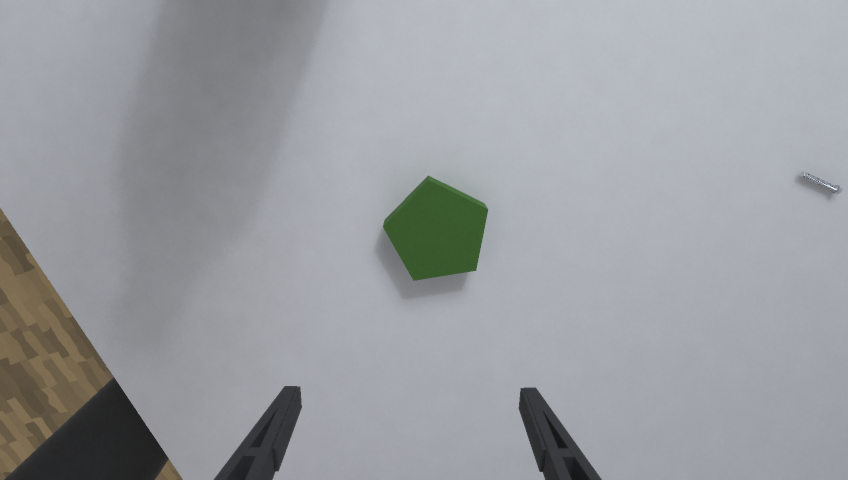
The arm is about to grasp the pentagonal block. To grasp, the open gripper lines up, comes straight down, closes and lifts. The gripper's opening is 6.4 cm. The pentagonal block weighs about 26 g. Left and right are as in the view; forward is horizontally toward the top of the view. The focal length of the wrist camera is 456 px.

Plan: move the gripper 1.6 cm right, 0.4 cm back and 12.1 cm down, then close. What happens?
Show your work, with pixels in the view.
Open fingertips: (384, 263) and (500, 265)
Their height above the table: 0.6 cm
Way in: clear.
The fingers overlap it by 0.8 cm from their tips.
Width at the pads: 3.8 cm
Once gripped, the pads press on it about 20° from head-on.
Weight: about 26 g
Center of mass: (437, 230), 2.0 cm horizontally from the middle of where it's gripped
The pads can hold that.
Answer: It's held firmly, and lifts cleanly.
